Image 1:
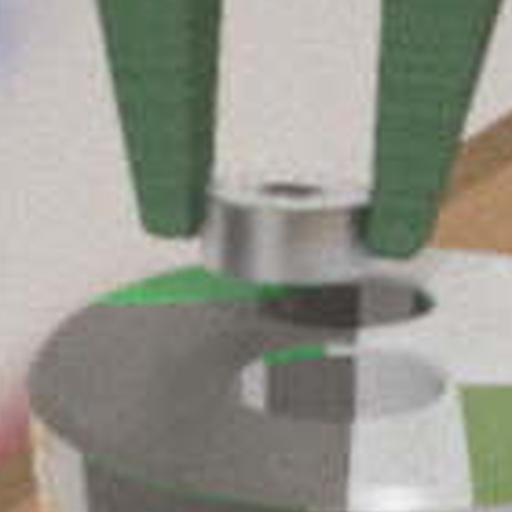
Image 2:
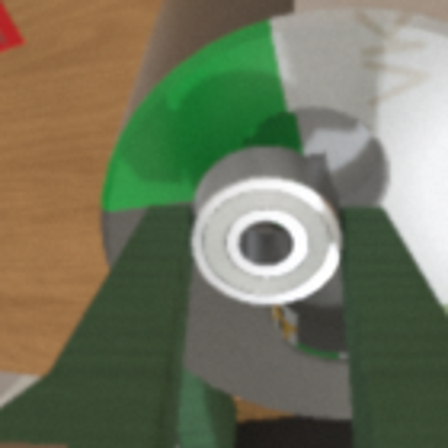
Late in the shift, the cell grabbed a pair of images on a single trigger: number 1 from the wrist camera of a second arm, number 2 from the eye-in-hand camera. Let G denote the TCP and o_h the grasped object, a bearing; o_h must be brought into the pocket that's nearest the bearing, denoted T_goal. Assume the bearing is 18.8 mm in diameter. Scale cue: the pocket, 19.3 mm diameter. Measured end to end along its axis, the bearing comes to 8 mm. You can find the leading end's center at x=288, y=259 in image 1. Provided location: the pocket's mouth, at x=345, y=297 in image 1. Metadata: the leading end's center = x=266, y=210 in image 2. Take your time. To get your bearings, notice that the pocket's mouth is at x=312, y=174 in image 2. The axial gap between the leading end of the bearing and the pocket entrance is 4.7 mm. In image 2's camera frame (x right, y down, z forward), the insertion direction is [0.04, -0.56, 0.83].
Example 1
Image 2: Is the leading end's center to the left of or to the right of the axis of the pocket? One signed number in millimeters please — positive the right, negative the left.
-5.6
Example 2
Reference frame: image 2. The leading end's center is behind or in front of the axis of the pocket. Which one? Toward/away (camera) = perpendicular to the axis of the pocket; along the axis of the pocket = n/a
Behind
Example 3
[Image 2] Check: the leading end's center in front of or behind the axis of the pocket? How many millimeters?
2.7 mm behind
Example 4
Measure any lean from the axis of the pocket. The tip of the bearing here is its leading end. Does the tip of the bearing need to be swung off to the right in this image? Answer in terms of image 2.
Yes.
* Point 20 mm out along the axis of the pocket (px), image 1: x=346, y=117
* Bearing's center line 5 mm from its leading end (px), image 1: x=290, y=214
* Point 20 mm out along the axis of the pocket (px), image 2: x=310, y=268
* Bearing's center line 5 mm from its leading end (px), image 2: x=266, y=232
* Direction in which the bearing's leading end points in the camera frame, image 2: [-0.01, -0.52, 0.85]
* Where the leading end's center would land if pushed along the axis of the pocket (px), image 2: x=268, y=190
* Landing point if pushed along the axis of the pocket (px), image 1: x=288, y=301
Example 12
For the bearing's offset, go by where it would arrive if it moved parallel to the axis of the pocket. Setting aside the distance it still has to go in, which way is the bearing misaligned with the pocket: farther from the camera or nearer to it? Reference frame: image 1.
Nearer
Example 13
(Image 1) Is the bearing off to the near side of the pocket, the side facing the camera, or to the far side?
near
